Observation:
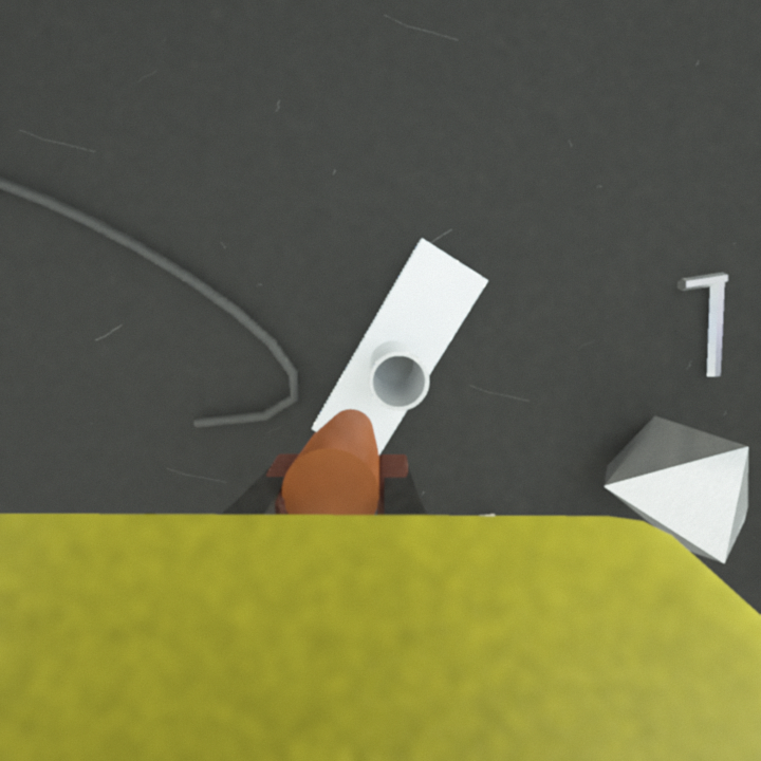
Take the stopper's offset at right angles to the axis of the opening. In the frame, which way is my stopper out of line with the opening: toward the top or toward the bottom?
bottom

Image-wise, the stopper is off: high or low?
Low

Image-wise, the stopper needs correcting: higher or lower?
Higher

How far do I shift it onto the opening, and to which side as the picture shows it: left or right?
17.1 mm to the right

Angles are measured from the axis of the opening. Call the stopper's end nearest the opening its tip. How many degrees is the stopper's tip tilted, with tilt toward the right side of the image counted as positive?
2°
